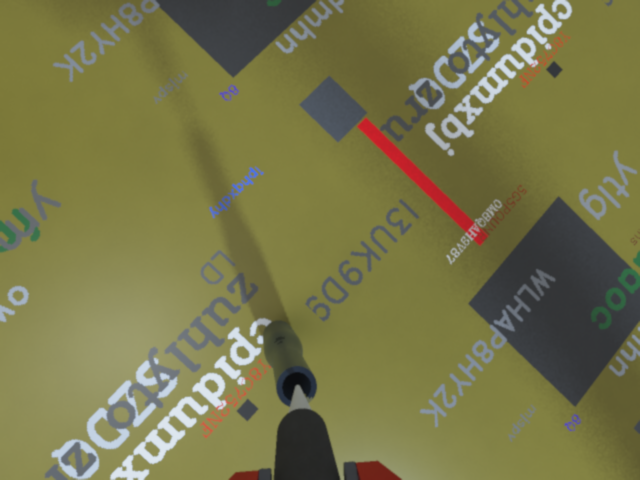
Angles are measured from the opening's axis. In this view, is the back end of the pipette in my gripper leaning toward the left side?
Yes
